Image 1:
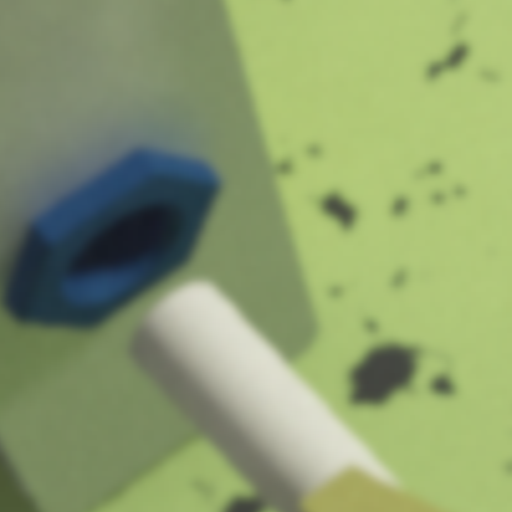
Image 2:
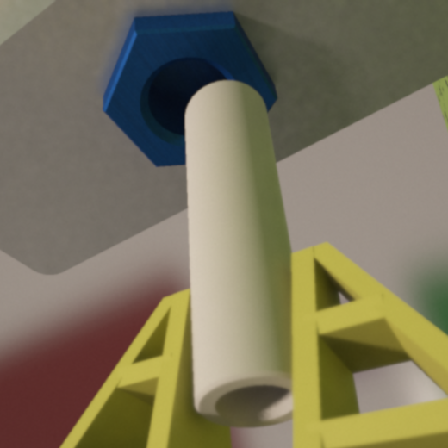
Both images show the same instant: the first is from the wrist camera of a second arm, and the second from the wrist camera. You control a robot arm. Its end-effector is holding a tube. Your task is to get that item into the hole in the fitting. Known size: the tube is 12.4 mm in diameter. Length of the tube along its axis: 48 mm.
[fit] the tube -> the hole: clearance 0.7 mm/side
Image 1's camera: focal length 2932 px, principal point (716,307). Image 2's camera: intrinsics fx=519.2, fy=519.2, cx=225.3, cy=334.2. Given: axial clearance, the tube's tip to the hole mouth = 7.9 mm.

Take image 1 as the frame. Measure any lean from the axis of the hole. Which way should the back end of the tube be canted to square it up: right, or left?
It should be canted left.

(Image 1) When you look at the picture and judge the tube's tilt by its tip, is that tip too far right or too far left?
The tip is too far left.

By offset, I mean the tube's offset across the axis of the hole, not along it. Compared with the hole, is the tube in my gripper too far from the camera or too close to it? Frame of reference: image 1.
It's too far from the camera.

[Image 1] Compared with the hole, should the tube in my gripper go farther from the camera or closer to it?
It should go closer to the camera.
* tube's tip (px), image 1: (171,322)
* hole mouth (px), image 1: (123,254)
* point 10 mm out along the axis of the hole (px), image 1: (173,315)
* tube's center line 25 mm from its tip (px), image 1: (309,470)
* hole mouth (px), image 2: (191,105)
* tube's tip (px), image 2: (226,119)
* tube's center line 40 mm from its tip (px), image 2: (249,341)
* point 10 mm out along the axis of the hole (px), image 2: (195,147)
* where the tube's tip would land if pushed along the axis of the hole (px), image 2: (221,87)
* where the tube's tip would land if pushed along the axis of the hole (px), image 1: (132,274)
